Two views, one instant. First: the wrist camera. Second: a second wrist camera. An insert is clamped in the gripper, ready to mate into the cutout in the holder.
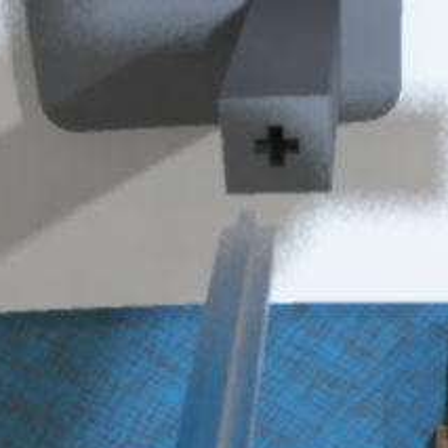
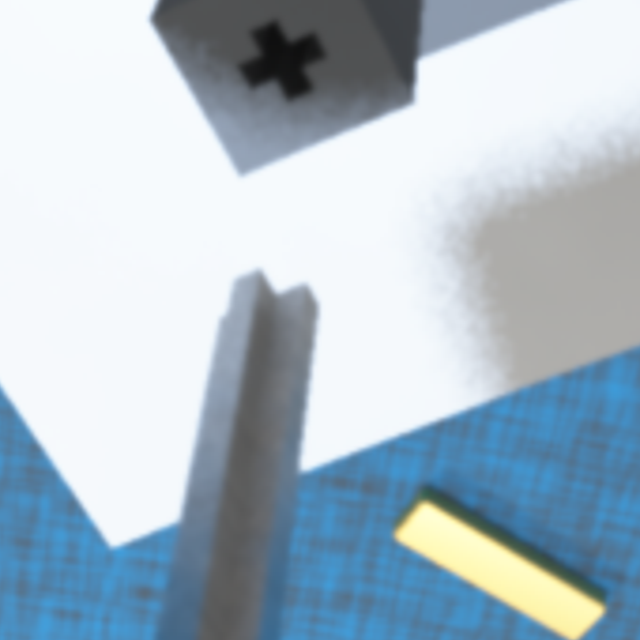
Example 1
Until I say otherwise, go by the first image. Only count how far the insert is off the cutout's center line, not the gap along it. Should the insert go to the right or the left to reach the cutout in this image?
The right
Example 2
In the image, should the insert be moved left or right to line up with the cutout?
Right
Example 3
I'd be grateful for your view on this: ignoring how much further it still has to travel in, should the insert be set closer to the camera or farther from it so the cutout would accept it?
farther
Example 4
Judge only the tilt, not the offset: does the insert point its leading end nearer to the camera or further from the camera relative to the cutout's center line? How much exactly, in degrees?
further, 2 degrees
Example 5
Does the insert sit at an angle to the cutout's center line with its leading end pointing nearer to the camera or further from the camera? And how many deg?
further, 2 degrees
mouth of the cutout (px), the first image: (275, 146)
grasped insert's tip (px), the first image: (250, 234)
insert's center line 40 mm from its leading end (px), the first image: (221, 402)
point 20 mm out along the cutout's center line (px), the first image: (266, 198)
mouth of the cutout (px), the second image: (282, 61)
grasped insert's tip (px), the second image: (269, 310)
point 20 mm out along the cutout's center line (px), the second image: (262, 146)
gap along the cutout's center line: 41 mm
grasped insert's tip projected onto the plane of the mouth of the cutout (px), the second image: (308, 106)
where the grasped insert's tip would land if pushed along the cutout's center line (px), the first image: (273, 118)
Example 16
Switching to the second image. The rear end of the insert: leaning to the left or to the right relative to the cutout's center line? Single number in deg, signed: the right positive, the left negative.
0
